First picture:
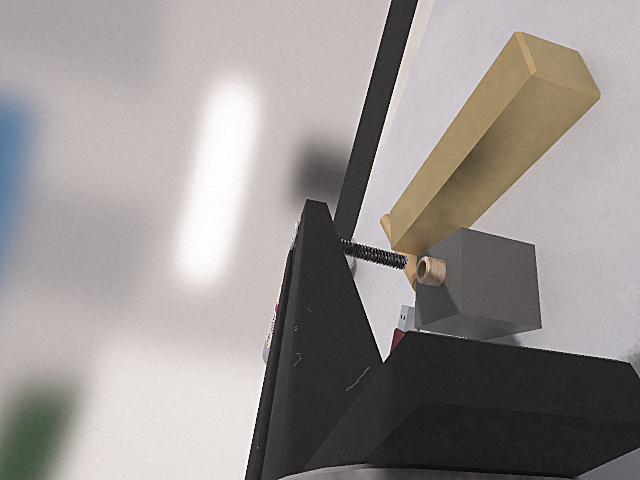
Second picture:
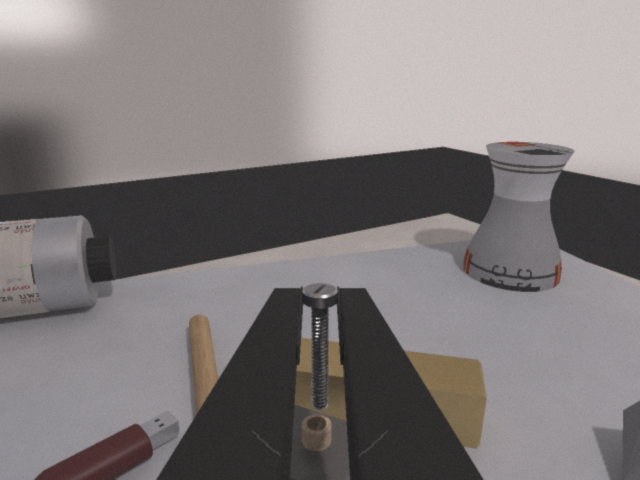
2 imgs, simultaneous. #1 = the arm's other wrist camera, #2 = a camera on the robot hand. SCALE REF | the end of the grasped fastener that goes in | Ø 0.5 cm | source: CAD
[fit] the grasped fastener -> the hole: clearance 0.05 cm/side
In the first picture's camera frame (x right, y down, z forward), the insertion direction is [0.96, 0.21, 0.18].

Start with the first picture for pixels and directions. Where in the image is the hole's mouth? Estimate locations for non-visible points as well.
(421, 269)
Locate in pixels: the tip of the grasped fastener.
(404, 263)
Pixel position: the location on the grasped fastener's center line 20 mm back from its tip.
(345, 248)
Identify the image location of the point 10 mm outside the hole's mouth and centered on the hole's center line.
(393, 263)
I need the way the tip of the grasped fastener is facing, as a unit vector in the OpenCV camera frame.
[0.96, 0.25, 0.14]
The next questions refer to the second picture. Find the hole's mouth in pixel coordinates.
(316, 423)
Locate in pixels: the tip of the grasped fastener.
(319, 405)
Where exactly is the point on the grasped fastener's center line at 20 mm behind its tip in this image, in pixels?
(319, 345)
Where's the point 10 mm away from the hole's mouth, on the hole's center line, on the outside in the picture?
(316, 396)
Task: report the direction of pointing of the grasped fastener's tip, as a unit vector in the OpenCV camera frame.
[0.00, 0.95, 0.30]
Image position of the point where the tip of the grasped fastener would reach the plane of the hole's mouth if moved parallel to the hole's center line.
(319, 423)
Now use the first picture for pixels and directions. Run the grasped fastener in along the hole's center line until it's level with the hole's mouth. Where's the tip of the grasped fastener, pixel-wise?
(423, 267)
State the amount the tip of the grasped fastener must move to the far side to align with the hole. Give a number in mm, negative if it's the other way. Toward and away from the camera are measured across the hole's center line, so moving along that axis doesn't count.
0.6
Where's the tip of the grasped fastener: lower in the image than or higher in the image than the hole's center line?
Higher
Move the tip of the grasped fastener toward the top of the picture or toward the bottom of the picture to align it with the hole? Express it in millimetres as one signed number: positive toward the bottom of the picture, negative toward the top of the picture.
0.8
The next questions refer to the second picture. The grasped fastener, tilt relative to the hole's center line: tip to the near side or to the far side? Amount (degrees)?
2.8° to the near side
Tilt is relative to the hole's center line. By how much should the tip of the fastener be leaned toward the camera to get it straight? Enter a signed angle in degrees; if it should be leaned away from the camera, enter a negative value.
-2.8°
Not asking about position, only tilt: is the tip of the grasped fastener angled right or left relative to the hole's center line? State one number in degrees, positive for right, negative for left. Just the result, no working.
0.0
